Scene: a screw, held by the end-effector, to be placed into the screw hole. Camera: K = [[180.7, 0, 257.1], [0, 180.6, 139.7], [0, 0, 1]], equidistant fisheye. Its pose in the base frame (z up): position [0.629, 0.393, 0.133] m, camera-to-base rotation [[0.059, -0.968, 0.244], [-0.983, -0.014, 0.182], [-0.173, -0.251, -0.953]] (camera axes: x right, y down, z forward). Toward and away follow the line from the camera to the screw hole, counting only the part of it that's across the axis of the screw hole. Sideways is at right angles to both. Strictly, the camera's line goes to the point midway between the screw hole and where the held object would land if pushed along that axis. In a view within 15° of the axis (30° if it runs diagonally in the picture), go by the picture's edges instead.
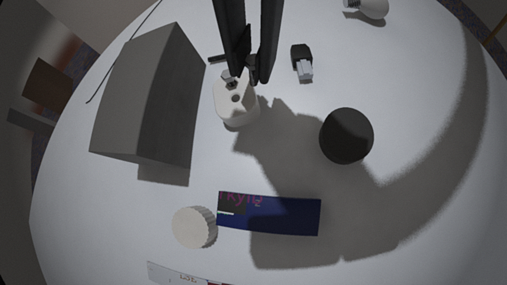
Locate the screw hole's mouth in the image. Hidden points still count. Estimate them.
(235, 97)
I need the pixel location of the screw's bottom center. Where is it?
(253, 83)
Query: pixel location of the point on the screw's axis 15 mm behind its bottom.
(253, 72)
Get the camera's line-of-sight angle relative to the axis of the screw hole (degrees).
33
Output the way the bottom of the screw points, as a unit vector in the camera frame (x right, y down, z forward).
[0.00, 0.21, 0.98]
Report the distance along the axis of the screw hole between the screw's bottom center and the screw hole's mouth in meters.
0.0040 m
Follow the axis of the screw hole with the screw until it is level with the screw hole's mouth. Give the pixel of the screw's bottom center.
(254, 86)
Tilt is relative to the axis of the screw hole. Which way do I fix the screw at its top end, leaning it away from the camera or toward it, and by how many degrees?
Away from the camera, 7°
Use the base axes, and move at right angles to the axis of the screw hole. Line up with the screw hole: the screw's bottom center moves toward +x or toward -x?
-x
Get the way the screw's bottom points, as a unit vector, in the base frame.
[0.04, 0.18, -0.98]
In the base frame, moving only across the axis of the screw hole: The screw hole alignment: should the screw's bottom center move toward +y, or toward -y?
+y
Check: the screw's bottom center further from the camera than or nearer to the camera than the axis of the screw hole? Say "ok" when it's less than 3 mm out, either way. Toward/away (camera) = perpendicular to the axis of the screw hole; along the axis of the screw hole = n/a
ok
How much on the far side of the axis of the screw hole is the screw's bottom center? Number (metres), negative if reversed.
0.0016
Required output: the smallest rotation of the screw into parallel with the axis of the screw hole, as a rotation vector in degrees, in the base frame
[-10, 2, 0]
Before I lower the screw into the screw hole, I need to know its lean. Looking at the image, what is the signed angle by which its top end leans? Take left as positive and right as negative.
-8°
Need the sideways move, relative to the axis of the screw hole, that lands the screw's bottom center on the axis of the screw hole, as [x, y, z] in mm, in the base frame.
[-9.0, 14.1, 0.0]
